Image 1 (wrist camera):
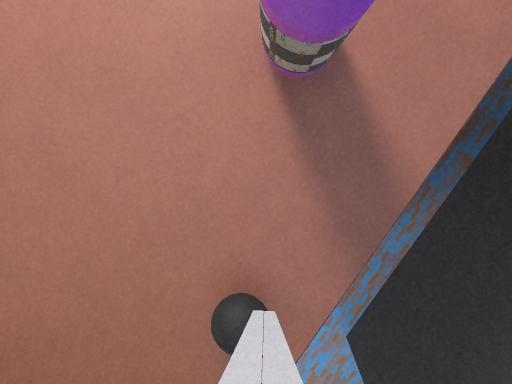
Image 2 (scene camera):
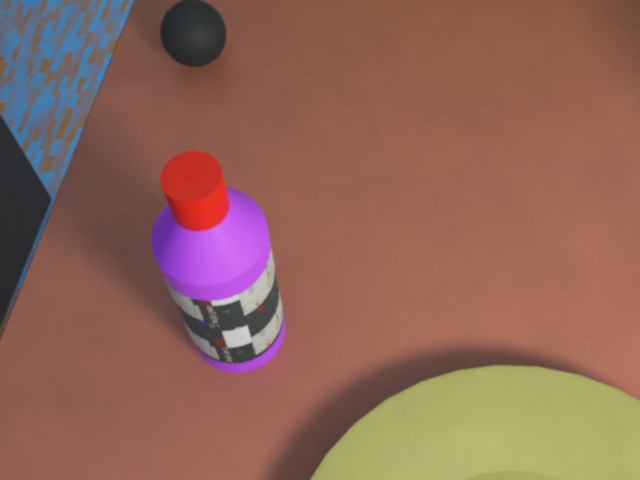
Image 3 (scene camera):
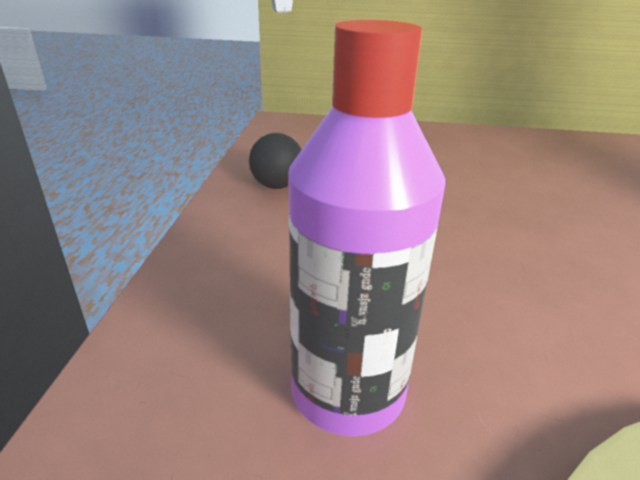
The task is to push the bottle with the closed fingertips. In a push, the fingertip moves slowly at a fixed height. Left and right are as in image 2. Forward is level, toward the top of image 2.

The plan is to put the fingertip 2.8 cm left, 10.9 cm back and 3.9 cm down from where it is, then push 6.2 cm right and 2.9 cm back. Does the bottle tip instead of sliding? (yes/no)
yes
